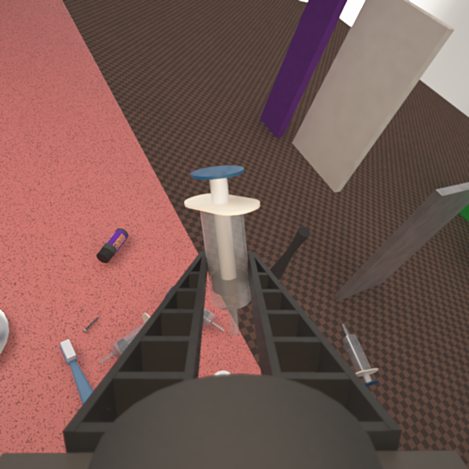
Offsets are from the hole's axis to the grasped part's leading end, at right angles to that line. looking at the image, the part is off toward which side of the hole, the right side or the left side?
the right side

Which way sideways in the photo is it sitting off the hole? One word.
right

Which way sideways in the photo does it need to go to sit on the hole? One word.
left

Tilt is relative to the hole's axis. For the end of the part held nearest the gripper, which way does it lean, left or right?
left

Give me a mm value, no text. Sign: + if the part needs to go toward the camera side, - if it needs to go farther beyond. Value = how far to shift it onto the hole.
2.4
